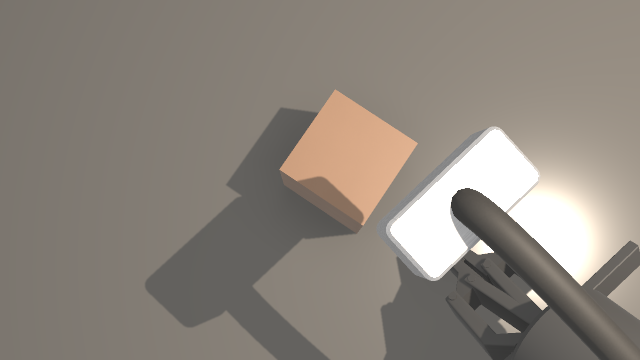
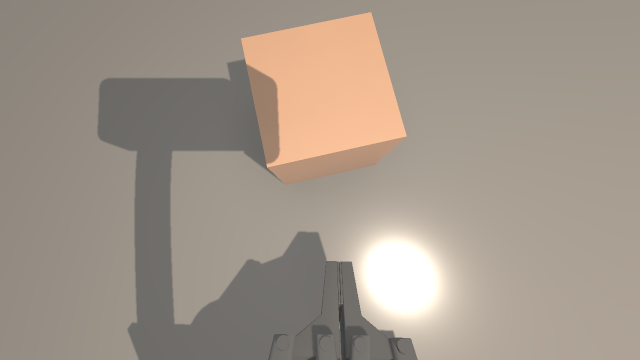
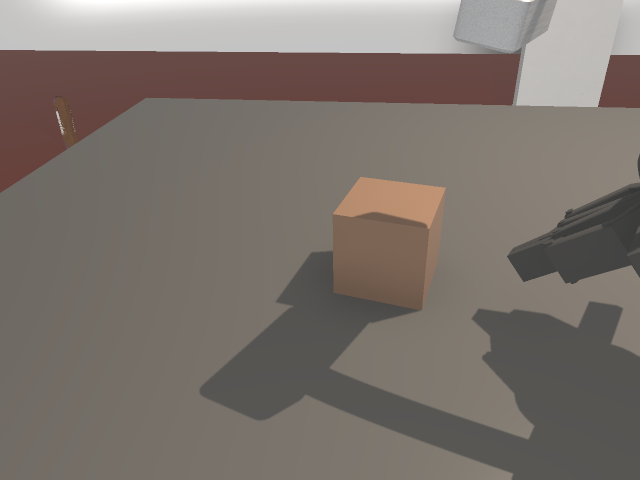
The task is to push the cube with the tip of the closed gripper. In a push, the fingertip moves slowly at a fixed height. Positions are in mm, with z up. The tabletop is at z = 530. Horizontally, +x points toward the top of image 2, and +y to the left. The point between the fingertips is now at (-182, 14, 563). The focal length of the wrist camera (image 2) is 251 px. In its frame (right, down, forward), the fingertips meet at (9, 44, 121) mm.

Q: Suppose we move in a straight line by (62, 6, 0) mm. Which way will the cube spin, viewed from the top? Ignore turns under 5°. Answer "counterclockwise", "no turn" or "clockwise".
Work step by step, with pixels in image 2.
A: The push goes from (337, 271) to (325, 146).
In image 2, it goes mostly up.
The center of mass is at (320, 113).
The push's line passes through the center of mass.
Pushing up, through the center of mass, slides it with almost no turn.
Answer: no turn
